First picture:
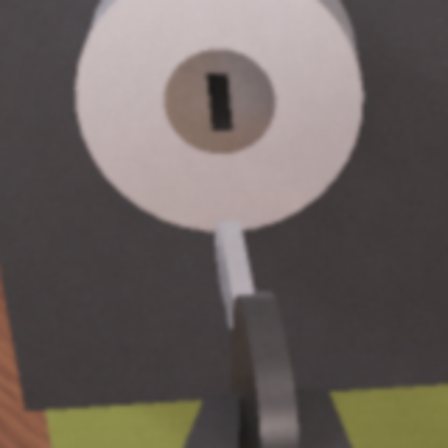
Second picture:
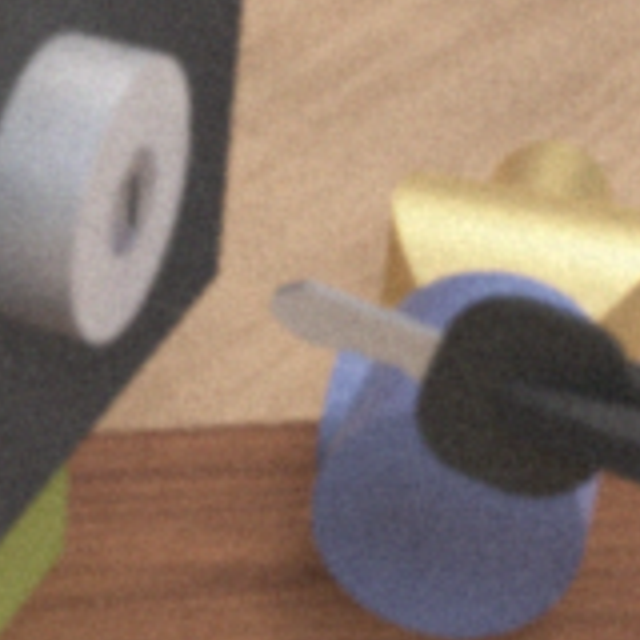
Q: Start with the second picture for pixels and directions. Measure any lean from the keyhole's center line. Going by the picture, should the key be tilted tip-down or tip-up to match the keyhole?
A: tip-down

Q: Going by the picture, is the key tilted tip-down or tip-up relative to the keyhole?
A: tip-up

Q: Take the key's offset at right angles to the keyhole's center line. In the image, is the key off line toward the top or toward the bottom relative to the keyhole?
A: Toward the bottom

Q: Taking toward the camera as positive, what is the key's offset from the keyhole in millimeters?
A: -4.3 mm

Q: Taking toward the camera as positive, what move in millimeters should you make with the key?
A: 4.3 mm

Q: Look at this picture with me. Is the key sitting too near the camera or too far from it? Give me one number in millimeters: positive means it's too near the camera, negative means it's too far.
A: -4.3 mm

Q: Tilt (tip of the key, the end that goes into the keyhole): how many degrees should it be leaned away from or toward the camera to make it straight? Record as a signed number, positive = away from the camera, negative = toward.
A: 13°

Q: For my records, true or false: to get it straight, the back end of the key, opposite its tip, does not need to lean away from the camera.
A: True

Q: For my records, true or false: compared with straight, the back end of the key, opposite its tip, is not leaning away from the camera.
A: False
